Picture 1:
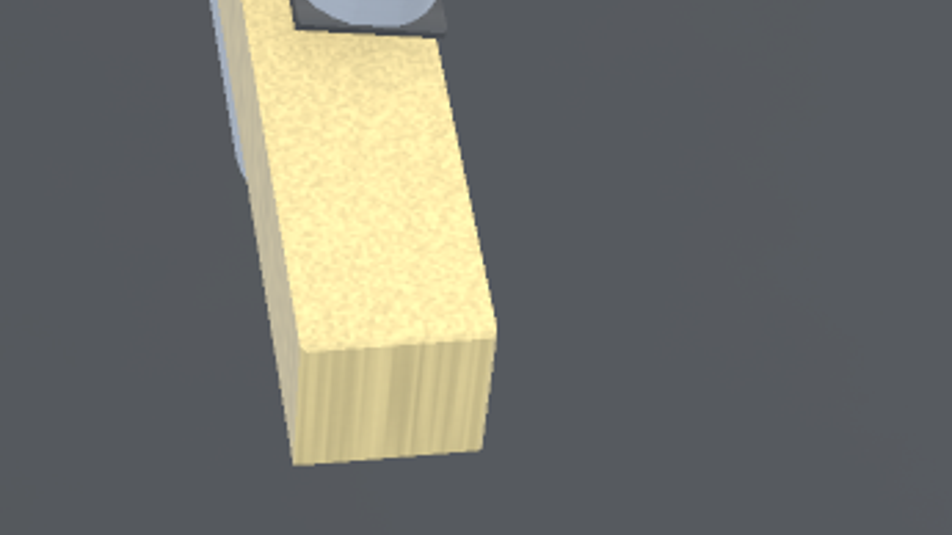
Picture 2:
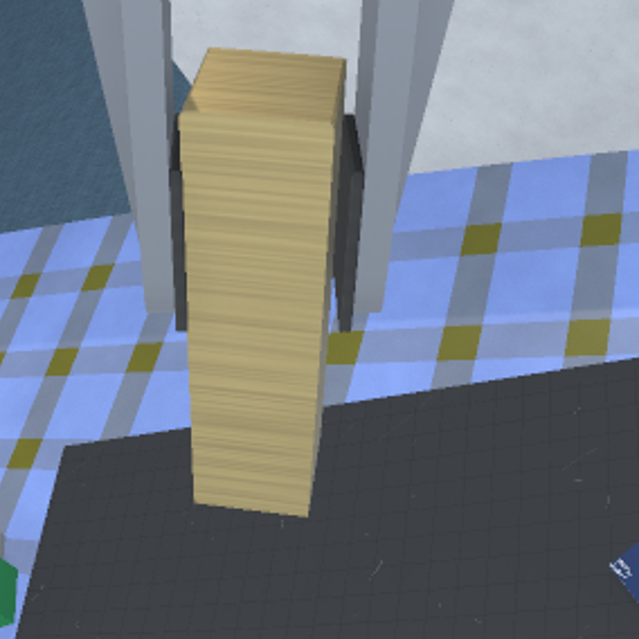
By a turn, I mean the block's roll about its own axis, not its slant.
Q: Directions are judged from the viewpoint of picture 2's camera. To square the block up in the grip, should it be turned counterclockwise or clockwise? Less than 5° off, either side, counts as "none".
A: Counterclockwise
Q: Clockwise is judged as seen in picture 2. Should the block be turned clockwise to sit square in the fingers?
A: No
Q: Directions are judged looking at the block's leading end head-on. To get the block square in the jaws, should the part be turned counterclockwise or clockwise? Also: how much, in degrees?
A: Clockwise, 9°
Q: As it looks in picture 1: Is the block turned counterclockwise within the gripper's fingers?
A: Yes
